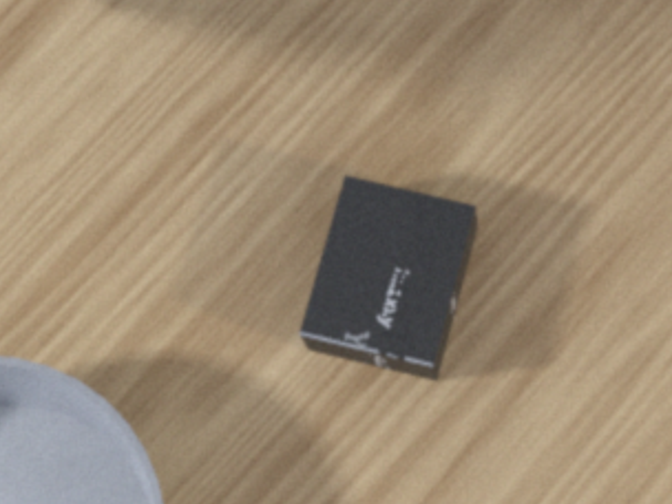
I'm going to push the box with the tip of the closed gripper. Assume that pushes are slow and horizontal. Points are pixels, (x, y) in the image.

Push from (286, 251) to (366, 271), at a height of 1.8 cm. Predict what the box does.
It slides along with almost no turn.
